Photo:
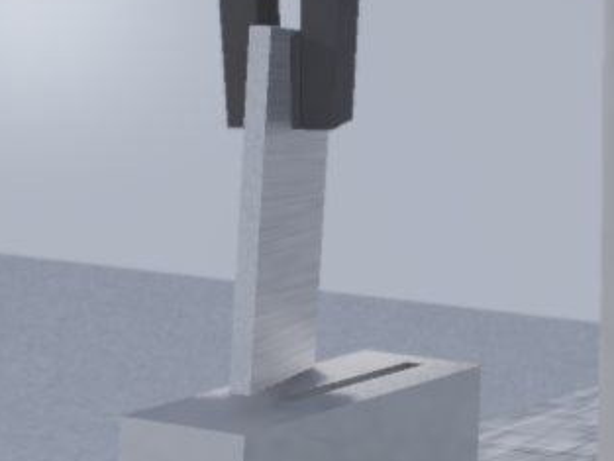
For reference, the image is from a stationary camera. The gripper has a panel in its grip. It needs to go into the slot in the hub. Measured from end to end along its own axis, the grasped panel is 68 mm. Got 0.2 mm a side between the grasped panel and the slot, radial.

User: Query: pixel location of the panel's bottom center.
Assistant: x=273, y=380

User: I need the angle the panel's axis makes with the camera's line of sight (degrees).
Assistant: 82

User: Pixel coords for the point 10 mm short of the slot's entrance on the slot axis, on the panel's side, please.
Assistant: x=353, y=331

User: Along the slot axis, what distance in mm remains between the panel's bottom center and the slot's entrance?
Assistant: 1.8 mm

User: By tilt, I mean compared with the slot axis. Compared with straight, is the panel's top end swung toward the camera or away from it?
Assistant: The top end is swung away from the camera.

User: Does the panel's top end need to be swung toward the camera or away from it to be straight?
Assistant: The top end needs to be swung toward the camera.

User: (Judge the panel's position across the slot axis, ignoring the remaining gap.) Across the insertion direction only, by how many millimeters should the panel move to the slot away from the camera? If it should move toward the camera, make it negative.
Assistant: +10.2 mm

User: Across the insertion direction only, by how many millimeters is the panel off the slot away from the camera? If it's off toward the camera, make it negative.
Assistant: -10.2 mm

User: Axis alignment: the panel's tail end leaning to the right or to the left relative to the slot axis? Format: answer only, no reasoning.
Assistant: Right

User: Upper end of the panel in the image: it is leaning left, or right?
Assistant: right

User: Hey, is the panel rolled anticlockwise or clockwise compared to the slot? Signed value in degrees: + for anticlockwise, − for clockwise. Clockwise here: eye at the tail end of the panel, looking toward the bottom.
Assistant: 18

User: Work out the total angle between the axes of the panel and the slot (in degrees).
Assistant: 4
